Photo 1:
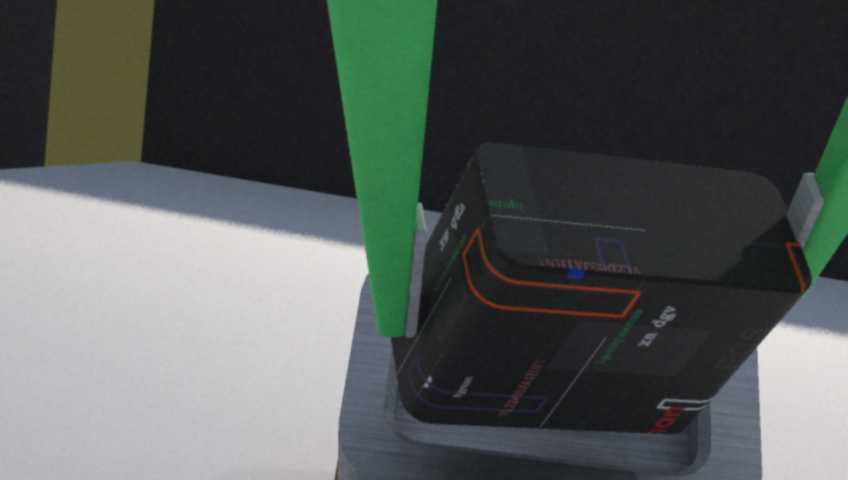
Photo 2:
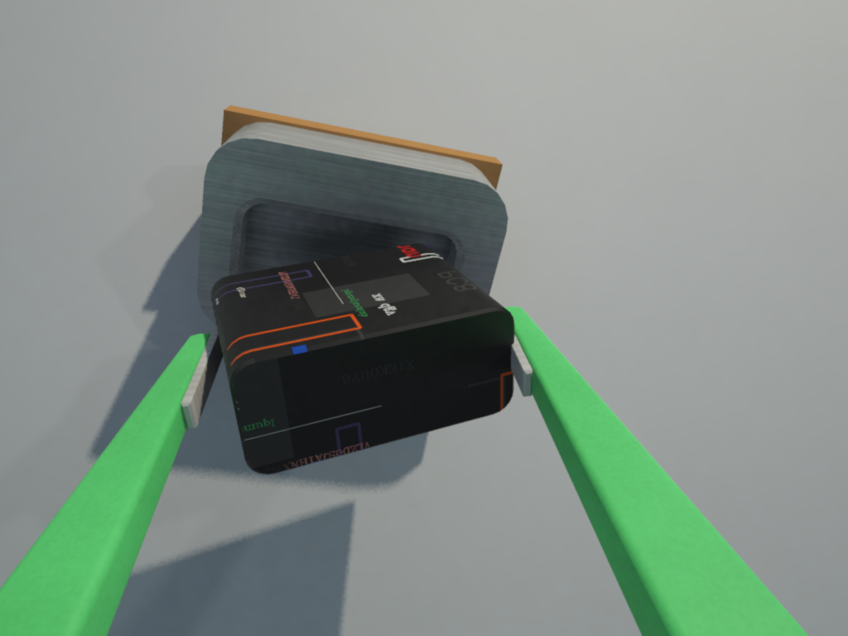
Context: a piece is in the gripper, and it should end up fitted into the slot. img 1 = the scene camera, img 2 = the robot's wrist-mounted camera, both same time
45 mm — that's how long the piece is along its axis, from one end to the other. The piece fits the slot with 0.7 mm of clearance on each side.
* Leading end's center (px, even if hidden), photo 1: [539, 370]
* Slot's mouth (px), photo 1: [549, 390]
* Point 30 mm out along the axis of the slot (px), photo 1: [570, 299]
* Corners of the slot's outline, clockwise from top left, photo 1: [407, 314], [699, 349], [700, 470], [390, 432]
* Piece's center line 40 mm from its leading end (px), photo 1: [634, 233]
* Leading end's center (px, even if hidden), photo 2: [331, 305]
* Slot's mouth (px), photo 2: [347, 268]
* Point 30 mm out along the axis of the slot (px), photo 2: [345, 316]
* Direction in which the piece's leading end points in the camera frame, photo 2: [-0.36, -0.39, 0.85]
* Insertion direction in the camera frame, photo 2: [-0.09, -0.43, 0.90]
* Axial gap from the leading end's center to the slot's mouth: 14.0 mm
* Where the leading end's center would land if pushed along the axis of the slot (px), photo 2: [333, 283]
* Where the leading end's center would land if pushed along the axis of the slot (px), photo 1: [531, 410]
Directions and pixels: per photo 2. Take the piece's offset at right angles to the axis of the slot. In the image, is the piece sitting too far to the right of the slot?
No
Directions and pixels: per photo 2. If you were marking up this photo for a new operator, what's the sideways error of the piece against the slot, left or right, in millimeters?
Left, 3.5 mm
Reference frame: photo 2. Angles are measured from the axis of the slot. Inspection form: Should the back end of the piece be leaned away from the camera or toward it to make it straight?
The back end should be leaned 3.1° away from the camera.
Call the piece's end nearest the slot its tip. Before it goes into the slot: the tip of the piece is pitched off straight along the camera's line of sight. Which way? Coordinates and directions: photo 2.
Away from the lens
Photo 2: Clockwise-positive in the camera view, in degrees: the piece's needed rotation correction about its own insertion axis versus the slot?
14.6°
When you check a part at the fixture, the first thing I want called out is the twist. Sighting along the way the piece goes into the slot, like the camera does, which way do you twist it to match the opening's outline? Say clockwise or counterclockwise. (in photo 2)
clockwise
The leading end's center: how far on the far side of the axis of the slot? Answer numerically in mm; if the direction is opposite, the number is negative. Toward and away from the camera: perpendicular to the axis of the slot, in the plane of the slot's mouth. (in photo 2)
4.7
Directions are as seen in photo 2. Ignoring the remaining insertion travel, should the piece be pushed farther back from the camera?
No.
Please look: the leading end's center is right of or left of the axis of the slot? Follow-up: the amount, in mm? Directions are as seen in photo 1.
Left, 2.4 mm
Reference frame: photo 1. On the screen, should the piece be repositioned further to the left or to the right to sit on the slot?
It should be repositioned further to the right.
